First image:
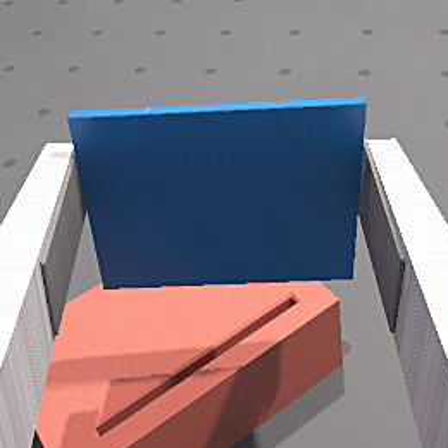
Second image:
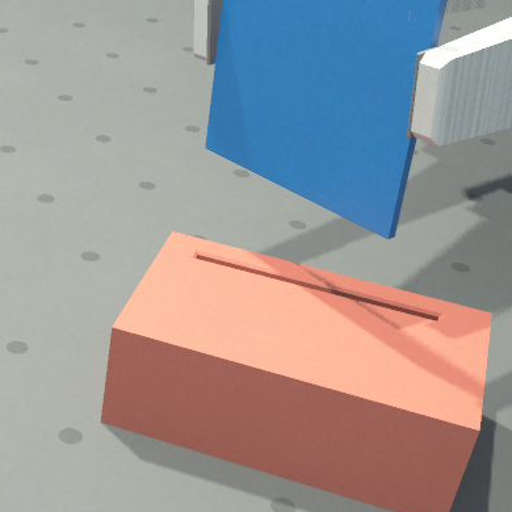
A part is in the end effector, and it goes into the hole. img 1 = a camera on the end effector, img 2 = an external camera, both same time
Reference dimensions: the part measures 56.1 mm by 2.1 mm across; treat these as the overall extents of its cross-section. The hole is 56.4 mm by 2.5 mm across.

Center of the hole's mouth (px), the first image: (202, 359)
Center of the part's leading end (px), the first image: (227, 281)
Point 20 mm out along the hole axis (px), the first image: (189, 304)
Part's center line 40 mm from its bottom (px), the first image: (218, 145)
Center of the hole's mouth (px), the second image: (314, 285)
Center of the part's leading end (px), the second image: (292, 189)
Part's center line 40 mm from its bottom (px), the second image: (322, 9)
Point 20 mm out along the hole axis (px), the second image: (333, 208)
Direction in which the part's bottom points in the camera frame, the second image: [-0.06, 0.86, 0.50]
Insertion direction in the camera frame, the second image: [-0.08, 0.82, 0.56]
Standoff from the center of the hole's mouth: 2.16 cm
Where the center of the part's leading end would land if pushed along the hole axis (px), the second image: (274, 271)
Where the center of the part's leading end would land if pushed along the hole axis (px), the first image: (238, 341)
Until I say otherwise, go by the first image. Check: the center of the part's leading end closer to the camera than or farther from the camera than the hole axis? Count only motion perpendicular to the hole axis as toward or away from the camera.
Farther
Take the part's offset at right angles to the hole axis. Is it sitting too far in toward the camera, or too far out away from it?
Too far out away from it
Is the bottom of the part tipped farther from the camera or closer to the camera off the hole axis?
Farther
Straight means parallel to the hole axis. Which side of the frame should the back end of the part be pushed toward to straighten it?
Left
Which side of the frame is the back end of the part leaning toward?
Right
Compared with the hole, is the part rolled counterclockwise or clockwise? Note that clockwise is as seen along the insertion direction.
Clockwise
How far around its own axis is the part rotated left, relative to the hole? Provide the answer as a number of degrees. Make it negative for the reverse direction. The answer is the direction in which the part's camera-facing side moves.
34
